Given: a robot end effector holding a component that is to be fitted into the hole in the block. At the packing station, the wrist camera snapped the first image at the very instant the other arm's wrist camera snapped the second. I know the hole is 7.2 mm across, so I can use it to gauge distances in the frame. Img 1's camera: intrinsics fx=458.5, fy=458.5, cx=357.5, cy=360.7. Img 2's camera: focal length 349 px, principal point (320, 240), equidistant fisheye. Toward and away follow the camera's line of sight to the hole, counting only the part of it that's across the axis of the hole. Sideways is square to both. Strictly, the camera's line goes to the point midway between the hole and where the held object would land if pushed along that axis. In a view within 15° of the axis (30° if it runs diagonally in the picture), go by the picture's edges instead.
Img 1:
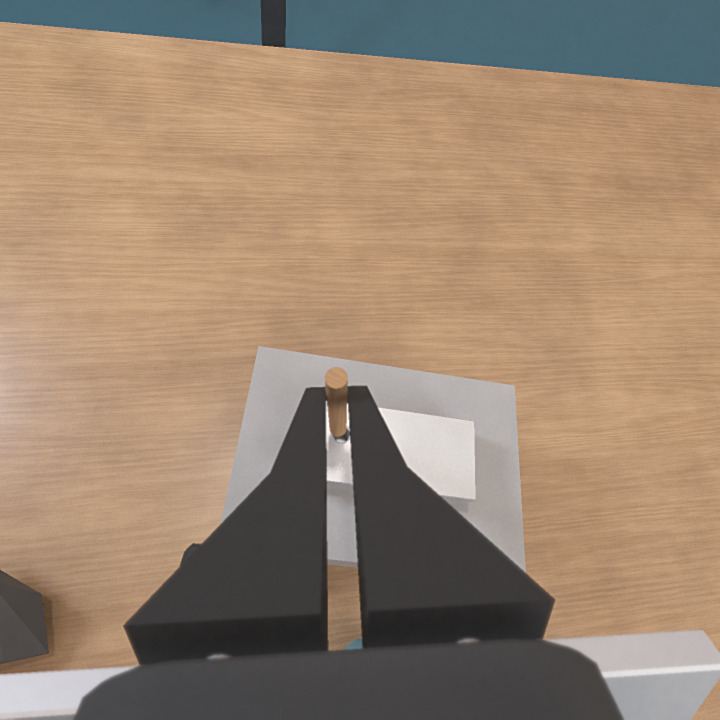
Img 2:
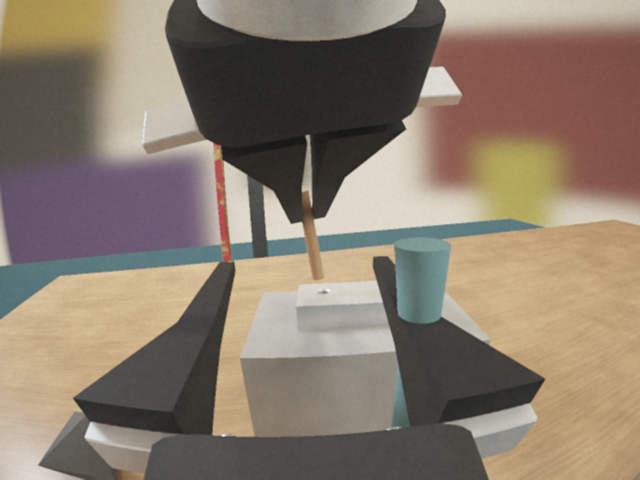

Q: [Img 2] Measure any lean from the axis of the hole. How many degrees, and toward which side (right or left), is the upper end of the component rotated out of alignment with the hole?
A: 7° to the left
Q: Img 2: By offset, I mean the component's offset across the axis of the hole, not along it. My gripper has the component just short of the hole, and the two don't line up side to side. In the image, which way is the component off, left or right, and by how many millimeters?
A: Left, 2.5 mm
